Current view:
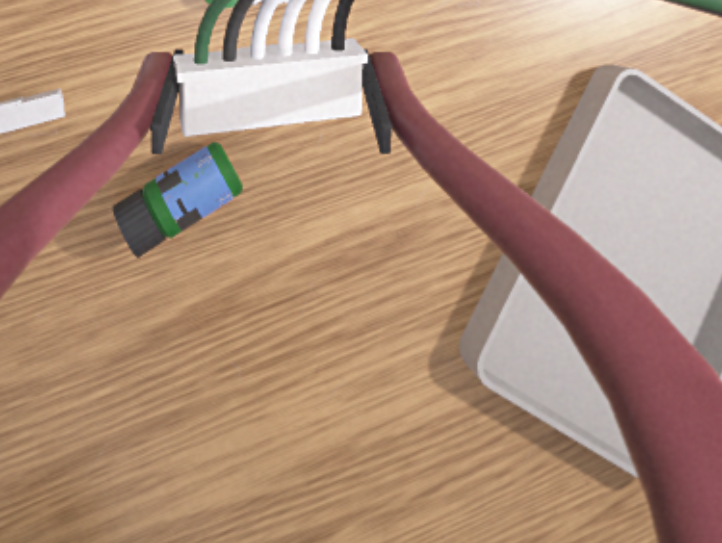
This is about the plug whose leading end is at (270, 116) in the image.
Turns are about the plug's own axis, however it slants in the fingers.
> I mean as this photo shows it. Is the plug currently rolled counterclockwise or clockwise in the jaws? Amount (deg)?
13 degrees counterclockwise
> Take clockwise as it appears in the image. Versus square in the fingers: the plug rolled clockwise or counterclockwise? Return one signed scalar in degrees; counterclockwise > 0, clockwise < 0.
13
